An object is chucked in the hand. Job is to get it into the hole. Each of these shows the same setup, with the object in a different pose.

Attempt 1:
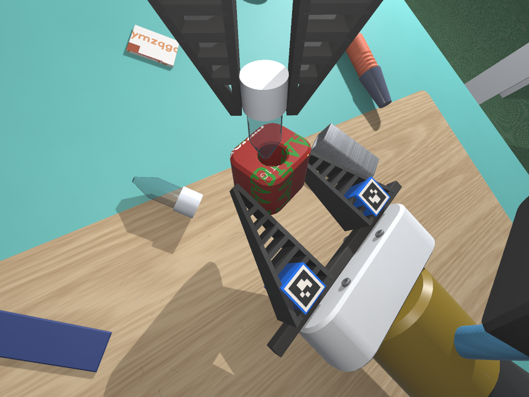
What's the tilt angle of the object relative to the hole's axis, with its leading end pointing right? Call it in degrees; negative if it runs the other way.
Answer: 1.0

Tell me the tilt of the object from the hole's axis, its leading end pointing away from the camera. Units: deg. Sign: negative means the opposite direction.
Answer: 0.1

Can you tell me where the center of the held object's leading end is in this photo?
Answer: [265, 156]

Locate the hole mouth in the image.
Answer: [272, 153]

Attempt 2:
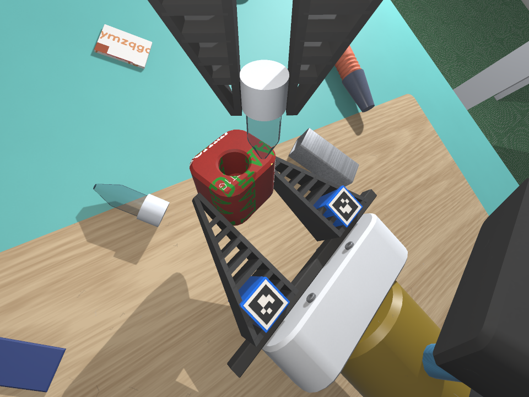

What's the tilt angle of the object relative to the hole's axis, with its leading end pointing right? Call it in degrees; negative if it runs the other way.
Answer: -0.1

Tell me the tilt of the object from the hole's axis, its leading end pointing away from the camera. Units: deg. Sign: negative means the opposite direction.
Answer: 0.1

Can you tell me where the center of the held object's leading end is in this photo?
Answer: [263, 156]

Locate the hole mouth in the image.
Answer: [233, 162]

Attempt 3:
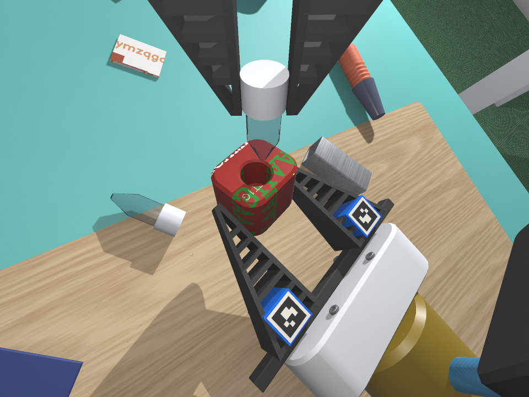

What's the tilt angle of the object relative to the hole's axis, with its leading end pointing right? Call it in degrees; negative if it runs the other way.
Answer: -0.4

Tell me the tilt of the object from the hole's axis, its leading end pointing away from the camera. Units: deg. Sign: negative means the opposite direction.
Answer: -0.4

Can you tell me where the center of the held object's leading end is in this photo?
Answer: [262, 157]

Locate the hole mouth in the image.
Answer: [255, 172]

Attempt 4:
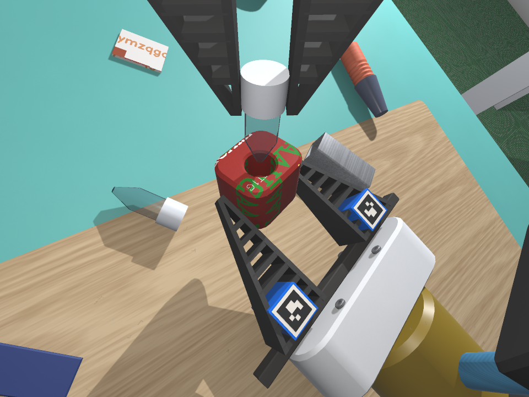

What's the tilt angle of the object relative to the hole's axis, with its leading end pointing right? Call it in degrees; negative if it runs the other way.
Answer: -2.7

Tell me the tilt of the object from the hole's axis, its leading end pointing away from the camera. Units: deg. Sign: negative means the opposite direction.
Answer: -2.5

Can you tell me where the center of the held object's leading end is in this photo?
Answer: [259, 159]

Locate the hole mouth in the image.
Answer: [259, 163]

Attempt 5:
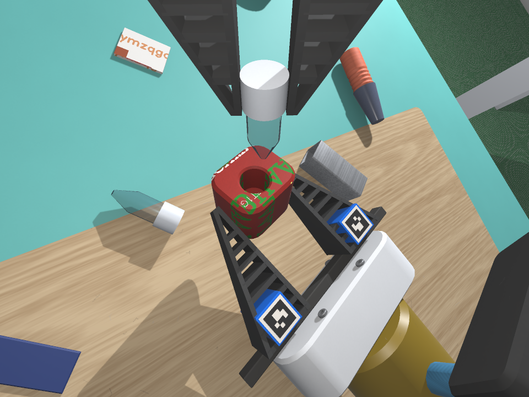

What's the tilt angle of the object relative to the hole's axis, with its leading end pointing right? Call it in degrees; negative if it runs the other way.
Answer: 2.2

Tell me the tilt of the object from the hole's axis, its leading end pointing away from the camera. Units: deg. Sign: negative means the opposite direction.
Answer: -0.9

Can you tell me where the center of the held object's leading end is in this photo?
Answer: [263, 156]

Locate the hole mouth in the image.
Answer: [254, 179]

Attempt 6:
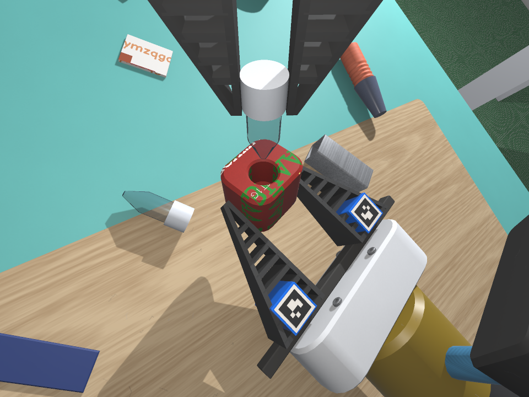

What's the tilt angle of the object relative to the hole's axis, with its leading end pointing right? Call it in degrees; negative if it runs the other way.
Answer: 0.0

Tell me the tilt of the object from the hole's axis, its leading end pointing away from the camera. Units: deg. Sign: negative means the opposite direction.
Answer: 0.0

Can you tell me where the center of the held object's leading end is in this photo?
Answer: [263, 156]

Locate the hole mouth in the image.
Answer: [263, 171]

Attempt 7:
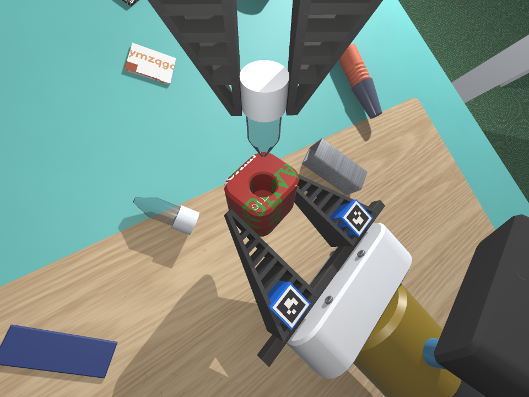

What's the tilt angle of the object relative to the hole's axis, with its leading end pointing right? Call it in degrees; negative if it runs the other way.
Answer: 0.1

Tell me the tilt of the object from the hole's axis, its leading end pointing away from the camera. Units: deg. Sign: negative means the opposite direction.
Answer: 0.0

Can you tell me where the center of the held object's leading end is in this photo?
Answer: [263, 154]

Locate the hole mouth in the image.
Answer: [262, 184]

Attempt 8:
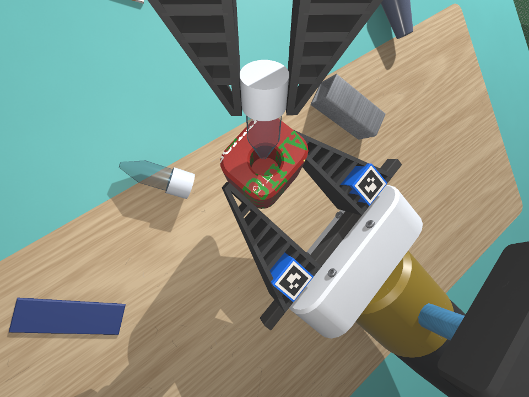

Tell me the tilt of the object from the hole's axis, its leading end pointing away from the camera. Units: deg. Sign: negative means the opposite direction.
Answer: -21.9

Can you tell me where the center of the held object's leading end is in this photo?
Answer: [263, 156]

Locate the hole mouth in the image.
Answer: [265, 159]
